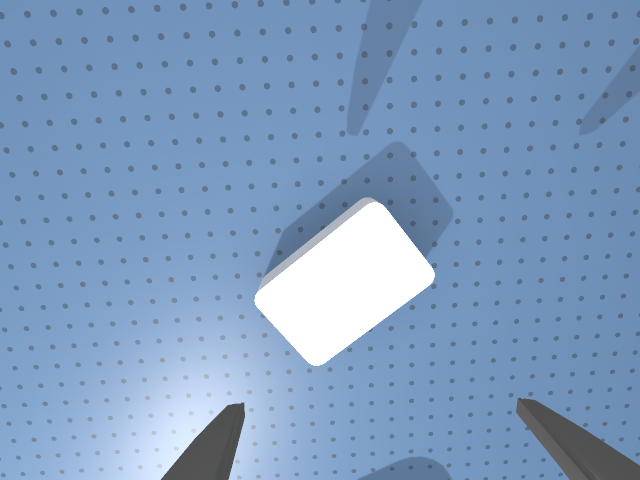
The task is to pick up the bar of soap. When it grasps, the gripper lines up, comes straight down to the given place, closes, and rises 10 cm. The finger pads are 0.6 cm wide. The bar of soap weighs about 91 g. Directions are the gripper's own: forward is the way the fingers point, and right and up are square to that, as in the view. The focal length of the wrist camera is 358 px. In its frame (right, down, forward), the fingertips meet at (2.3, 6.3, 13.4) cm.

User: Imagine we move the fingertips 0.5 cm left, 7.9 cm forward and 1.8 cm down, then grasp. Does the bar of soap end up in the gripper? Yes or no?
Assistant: No

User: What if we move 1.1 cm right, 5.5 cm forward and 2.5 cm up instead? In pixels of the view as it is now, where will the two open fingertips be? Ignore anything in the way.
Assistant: (284, 292) and (484, 289)

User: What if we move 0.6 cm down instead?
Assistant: (245, 424) and (514, 419)

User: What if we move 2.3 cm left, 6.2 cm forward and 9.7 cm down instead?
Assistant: (233, 479) and (403, 476)

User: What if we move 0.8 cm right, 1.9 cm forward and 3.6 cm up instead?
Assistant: (267, 297) and (519, 295)

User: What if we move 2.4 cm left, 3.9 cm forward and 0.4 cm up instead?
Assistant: (209, 345) and (422, 343)

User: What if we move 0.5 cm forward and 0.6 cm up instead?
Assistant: (246, 387) and (511, 383)

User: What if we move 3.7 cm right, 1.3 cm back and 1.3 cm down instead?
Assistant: (346, 464) and (636, 458)
